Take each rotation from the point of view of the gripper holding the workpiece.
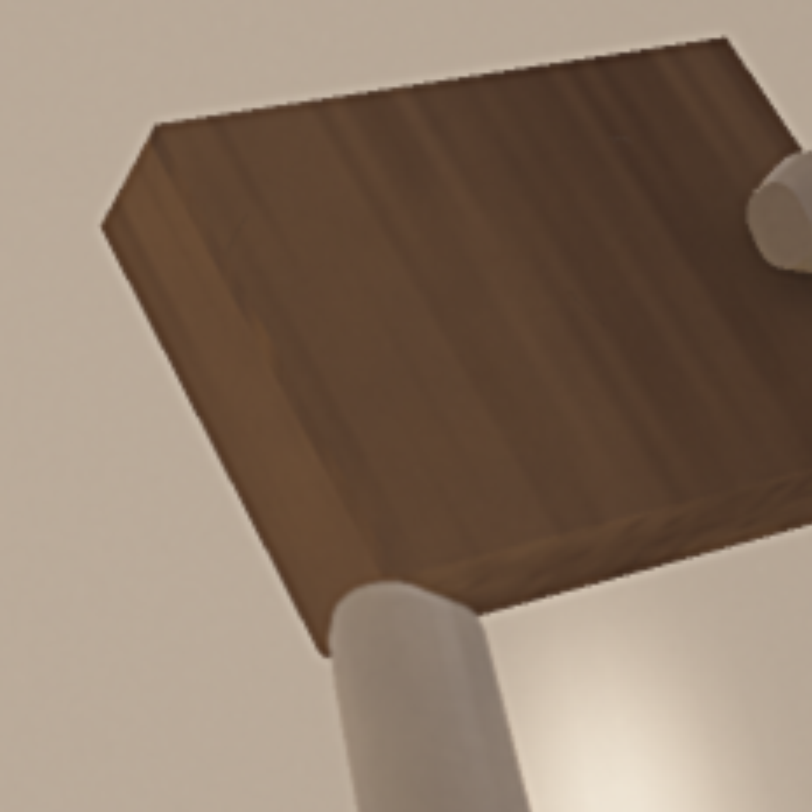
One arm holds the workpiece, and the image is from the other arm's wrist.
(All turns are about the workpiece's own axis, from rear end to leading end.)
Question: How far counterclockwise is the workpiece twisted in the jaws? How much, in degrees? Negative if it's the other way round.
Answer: -12
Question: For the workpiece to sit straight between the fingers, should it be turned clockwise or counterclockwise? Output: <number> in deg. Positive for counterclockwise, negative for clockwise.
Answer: 12
